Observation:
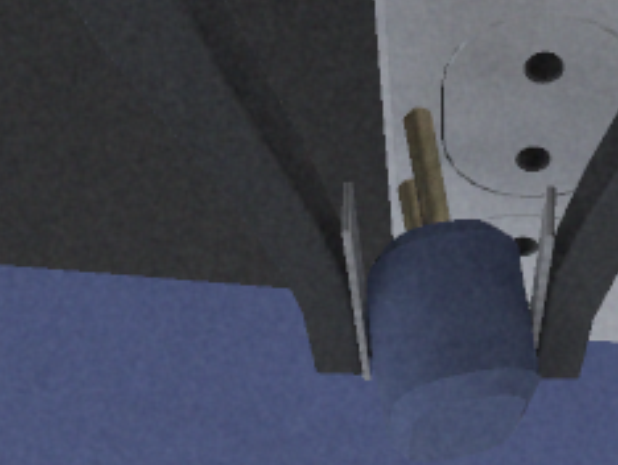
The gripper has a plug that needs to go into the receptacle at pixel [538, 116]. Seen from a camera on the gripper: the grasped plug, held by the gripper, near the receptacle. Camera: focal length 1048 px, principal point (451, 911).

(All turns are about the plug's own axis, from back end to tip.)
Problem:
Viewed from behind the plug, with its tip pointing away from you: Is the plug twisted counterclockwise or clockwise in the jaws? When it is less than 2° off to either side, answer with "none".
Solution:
Clockwise
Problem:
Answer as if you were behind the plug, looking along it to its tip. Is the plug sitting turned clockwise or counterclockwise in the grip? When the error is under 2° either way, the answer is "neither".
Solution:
Clockwise
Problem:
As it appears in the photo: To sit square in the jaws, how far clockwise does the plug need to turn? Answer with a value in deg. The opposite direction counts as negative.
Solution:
-5
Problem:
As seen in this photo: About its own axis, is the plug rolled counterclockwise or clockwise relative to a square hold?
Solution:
Clockwise
